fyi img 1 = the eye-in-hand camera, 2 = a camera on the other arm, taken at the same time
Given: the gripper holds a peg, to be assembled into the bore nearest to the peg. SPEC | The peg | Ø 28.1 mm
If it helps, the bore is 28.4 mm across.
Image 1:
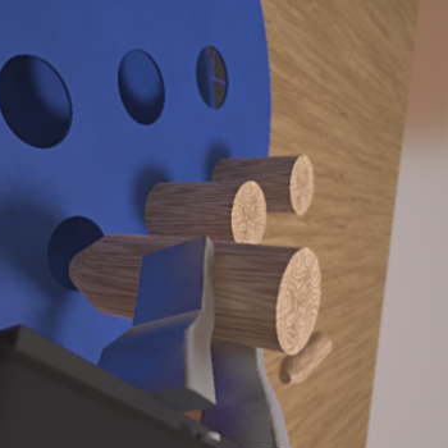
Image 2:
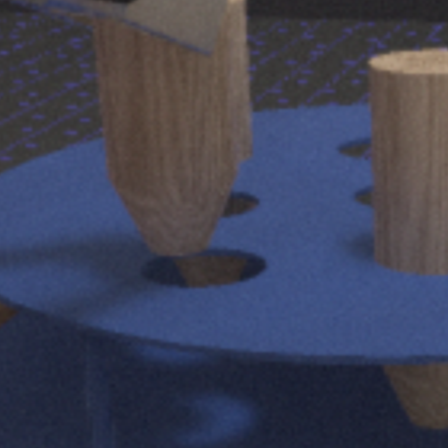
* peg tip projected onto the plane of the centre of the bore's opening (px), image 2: [181, 273]
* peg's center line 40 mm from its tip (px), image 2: [165, 64]
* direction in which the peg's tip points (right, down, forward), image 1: [-0.82, -0.14, 0.56]
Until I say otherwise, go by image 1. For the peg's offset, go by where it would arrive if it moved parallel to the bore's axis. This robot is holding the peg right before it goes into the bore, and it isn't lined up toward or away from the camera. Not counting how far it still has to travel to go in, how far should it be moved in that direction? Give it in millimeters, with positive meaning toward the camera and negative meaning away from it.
-2.7 mm
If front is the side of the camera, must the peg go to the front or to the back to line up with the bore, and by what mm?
To the back, 2.7 mm.
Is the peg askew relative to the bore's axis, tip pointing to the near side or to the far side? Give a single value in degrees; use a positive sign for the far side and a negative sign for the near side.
0.0
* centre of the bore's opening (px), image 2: [204, 267]
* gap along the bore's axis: 6.2 mm
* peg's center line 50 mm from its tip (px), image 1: [193, 285]
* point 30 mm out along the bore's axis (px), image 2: [194, 135]
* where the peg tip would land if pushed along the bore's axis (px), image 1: [72, 268]
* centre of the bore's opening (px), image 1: [79, 254]
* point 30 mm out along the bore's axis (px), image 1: [137, 261]
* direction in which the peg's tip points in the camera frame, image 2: [0.00, 0.92, 0.38]
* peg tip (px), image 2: [179, 246]
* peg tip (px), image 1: [83, 269]
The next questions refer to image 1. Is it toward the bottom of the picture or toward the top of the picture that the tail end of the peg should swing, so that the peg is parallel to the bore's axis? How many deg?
0.0 degrees
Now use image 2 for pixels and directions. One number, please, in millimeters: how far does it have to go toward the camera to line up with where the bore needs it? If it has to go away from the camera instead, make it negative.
-3.6 mm
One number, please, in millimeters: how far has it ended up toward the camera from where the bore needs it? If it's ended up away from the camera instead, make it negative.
+3.6 mm
